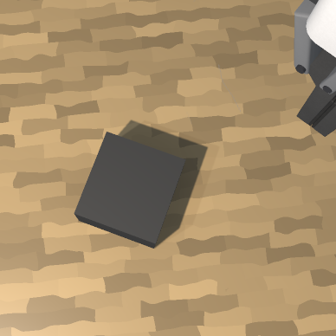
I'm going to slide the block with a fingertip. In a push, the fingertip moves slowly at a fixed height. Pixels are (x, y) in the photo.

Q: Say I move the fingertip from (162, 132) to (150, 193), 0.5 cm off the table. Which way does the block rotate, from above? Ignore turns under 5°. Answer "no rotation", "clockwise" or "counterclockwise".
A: clockwise
